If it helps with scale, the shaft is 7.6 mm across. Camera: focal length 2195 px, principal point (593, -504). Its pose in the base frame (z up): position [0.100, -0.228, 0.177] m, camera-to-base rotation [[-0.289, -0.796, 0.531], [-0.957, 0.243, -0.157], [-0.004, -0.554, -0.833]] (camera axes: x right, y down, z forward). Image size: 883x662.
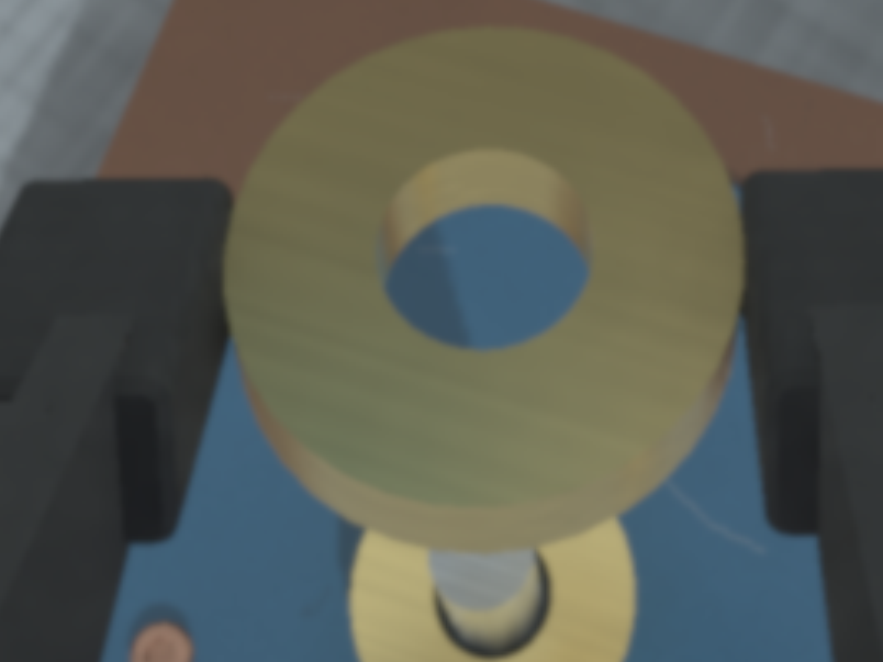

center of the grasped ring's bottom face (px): (488, 299)
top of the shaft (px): (480, 552)
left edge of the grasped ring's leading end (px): (237, 299)
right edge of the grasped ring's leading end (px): (738, 300)
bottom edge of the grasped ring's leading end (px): (478, 556)
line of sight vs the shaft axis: 8°
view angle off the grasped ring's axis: 28°
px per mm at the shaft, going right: 13.9
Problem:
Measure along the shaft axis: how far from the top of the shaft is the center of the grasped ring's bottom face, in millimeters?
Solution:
Unclear from nearly end-on: probably 67 to 86 mm. A look from the side would settle it.
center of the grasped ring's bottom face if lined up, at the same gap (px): (406, 311)
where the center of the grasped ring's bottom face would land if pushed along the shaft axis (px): (531, 544)
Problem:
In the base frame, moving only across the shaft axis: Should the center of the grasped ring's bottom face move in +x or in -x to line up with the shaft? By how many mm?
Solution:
1 mm +x
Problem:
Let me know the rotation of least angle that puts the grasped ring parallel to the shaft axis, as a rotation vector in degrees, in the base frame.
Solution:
[-5, -14, 0]
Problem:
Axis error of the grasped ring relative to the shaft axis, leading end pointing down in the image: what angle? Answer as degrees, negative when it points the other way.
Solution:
15
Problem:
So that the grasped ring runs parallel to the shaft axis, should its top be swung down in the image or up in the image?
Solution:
down
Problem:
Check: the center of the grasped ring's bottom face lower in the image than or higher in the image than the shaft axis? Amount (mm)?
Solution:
1 mm higher
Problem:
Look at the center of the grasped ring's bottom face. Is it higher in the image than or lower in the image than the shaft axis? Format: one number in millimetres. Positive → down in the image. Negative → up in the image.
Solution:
-1
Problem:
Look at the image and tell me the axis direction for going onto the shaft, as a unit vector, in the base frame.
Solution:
[0.00, 0.00, -1.00]
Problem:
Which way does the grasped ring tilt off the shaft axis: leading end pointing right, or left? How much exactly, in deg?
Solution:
0°
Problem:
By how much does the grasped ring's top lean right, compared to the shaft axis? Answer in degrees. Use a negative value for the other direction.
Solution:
0
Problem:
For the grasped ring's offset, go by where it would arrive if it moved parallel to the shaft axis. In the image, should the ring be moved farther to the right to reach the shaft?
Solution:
No
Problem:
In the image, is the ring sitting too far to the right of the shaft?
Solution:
Yes
